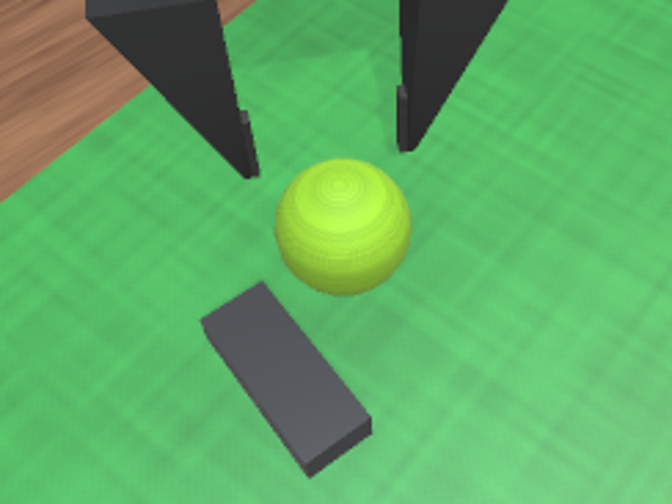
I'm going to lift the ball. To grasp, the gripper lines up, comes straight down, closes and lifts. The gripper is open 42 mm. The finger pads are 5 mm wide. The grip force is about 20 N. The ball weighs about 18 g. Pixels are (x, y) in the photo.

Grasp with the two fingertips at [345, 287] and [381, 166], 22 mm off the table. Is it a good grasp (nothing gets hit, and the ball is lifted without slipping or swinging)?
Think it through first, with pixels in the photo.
Way in: clear.
The fingers overlap it by 16 mm from their tips.
Width at the pads: 36 mm
Once gripped, the pads press on it about 15° from head-on.
Weight: about 18 g
Center of mass: [343, 227], 6 mm horizontally from the middle of where it's gripped
The pads can hold that.
Answer: Yes
